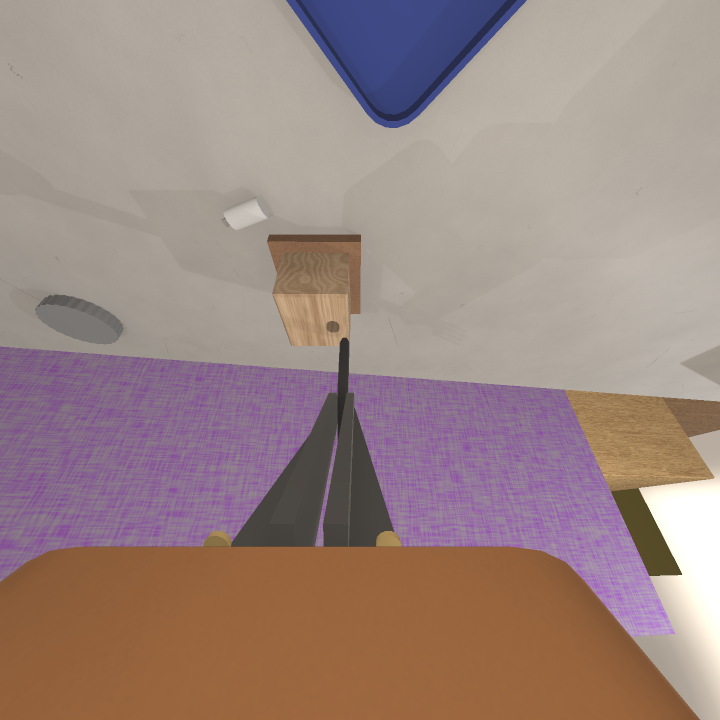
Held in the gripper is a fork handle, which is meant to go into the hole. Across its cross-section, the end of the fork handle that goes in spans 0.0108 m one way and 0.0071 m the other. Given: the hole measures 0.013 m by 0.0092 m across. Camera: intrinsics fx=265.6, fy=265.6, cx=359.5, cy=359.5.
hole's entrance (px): [332, 327]
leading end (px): [344, 340]
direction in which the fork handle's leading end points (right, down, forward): [0.00, -0.84, 0.53]
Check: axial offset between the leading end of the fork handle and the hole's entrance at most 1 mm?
no
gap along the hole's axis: 3.6 mm
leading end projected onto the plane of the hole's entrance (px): [344, 336]
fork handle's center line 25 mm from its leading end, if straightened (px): [343, 368]
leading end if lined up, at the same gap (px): [332, 330]
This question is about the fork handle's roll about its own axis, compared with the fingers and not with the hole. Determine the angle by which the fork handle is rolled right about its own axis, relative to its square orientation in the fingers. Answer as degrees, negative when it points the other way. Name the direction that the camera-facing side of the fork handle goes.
0.0
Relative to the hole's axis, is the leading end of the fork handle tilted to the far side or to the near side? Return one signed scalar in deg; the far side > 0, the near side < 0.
0.0
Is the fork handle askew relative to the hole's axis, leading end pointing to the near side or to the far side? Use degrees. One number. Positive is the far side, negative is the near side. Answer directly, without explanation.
0.0
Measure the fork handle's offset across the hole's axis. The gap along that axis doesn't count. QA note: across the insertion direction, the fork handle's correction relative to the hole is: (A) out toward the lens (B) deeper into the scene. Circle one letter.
A
